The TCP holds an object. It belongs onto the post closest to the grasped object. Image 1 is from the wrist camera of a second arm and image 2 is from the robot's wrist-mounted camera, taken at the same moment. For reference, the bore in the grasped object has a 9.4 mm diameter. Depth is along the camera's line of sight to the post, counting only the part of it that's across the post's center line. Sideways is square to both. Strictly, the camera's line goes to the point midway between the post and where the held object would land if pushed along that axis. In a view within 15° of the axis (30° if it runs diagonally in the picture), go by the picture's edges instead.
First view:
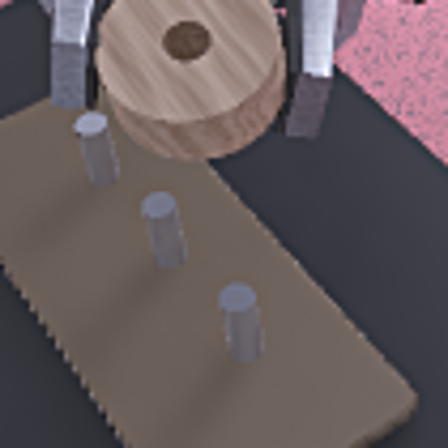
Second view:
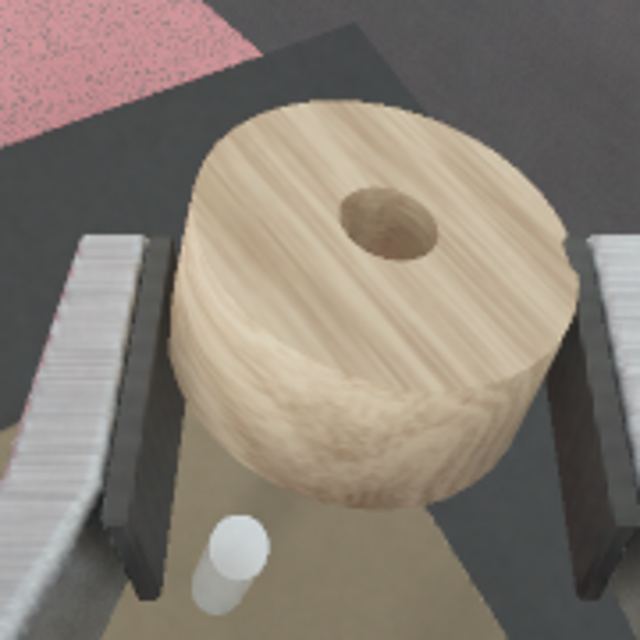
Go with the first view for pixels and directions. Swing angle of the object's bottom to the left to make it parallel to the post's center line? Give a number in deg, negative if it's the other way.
3
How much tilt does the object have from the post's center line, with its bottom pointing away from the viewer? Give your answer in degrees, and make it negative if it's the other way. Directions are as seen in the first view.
16
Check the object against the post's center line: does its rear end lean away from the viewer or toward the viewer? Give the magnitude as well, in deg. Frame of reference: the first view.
16° toward
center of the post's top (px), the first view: [237, 297]
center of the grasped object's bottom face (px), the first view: [199, 83]
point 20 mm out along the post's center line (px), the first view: [227, 244]
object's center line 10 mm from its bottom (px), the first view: [191, 57]
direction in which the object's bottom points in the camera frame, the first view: [0.05, 0.46, 0.88]
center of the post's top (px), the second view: [239, 547]
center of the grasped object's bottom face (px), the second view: [349, 339]
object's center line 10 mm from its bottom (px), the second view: [373, 267]
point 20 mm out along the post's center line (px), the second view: [262, 505]
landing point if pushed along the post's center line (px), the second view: [235, 543]
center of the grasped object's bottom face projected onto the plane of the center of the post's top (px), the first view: [239, 298]
